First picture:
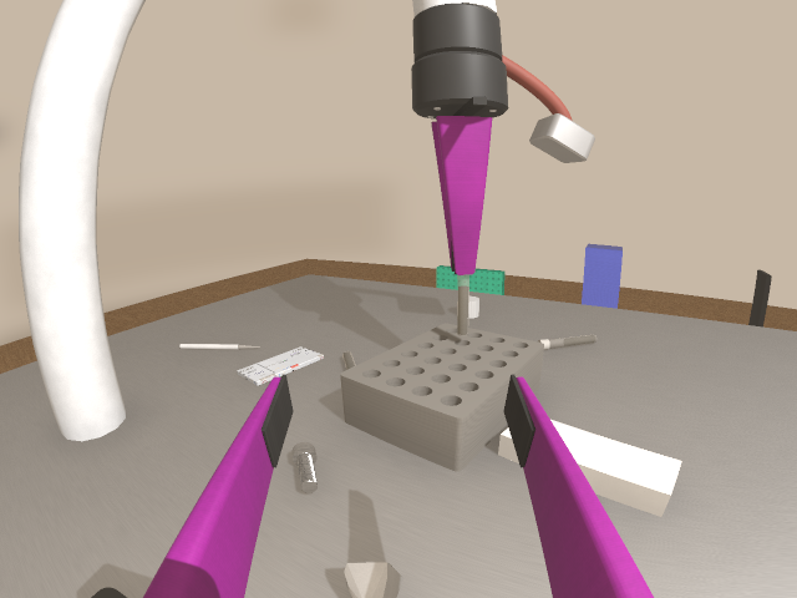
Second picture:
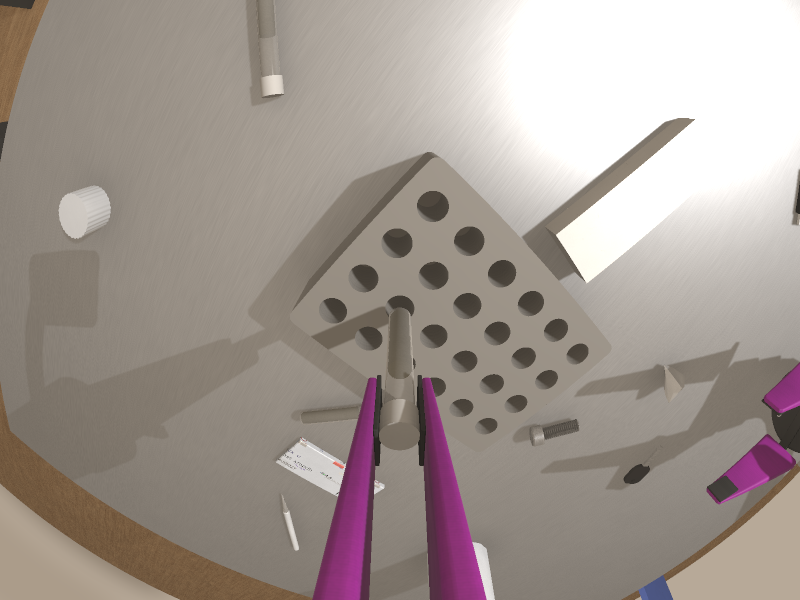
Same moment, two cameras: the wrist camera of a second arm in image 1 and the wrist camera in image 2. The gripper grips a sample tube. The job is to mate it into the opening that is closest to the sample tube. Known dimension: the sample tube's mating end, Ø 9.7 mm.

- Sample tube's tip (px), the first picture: (462, 334)
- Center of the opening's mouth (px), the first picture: (462, 342)
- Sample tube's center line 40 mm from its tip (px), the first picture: (463, 287)
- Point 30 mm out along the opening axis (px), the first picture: (463, 308)
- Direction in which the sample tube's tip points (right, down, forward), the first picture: [0.02, 0.97, 0.26]
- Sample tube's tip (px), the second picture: (399, 316)
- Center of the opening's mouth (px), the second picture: (399, 308)
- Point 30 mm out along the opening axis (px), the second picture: (399, 343)
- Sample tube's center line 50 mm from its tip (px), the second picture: (399, 386)
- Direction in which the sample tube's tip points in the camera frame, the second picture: [0.00, -0.43, 0.90]
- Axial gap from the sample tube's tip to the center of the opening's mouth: 7.5 mm
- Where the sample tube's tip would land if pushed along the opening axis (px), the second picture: (399, 308)
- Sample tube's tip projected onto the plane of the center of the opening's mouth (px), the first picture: (462, 342)
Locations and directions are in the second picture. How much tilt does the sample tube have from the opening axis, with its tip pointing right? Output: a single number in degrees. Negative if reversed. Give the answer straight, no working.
0
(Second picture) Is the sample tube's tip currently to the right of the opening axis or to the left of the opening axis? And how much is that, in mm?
0.0 mm
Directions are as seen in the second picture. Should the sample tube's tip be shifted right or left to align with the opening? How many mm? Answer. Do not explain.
0.0 mm
